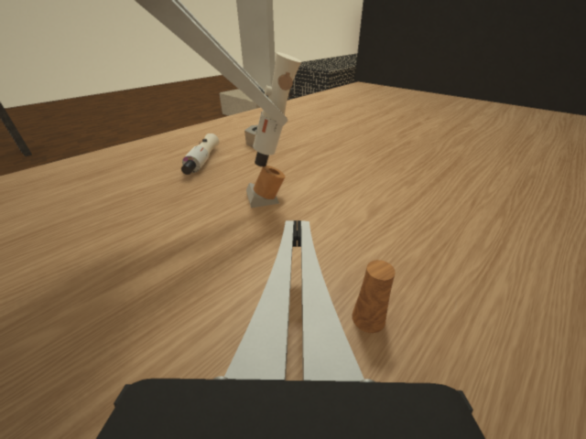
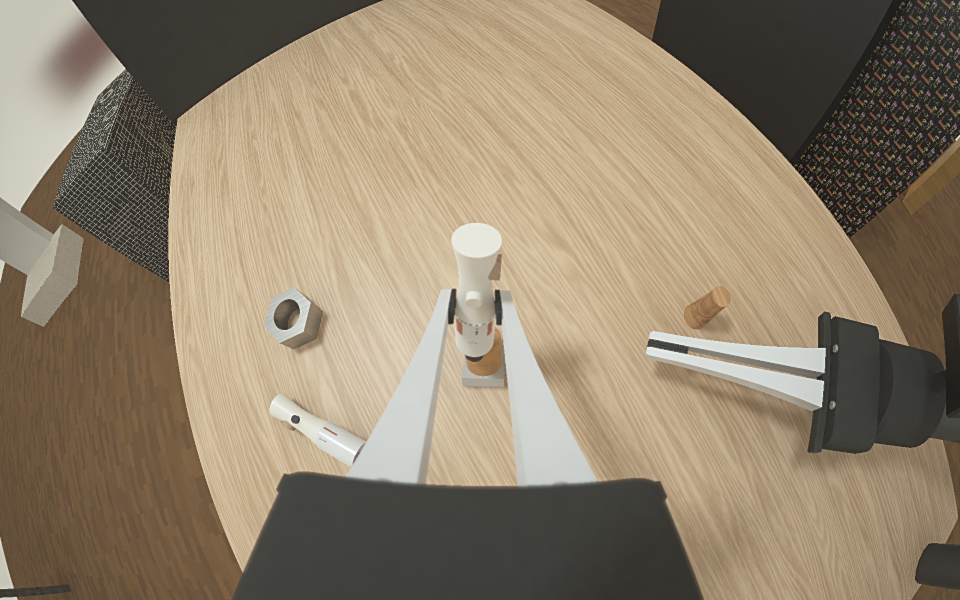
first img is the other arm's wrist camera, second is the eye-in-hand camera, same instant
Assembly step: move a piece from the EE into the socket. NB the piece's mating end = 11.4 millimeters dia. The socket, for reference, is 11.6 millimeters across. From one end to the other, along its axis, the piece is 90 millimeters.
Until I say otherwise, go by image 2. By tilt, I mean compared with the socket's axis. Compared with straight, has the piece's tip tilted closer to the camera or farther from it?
Farther from the camera.
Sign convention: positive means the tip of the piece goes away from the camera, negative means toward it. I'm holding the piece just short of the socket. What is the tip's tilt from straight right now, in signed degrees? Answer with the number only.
11
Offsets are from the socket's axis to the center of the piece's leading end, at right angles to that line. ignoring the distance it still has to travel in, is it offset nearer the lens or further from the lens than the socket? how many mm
nearer the lens, 13.6 mm
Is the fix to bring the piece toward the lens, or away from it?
Away from the lens, 13.6 mm.
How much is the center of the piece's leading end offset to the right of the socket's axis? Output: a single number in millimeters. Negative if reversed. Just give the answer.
-5.4
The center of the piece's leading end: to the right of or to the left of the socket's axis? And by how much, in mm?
5.4 mm left
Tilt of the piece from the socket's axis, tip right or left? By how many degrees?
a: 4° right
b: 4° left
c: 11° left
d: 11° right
b
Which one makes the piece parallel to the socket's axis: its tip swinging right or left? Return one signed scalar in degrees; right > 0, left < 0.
4
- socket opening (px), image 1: [274, 171]
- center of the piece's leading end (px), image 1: [260, 163]
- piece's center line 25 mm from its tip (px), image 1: [267, 138]
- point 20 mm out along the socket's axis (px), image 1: [283, 152]
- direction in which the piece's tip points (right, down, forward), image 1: [-0.31, 0.75, 0.58]
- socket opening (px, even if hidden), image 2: [481, 337]
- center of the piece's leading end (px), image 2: [474, 353]
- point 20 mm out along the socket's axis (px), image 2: [479, 313]
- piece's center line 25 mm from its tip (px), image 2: [474, 330]
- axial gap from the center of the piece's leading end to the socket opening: 1.3 mm
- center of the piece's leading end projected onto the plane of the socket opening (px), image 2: [474, 355]
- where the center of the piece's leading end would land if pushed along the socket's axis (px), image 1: [259, 165]
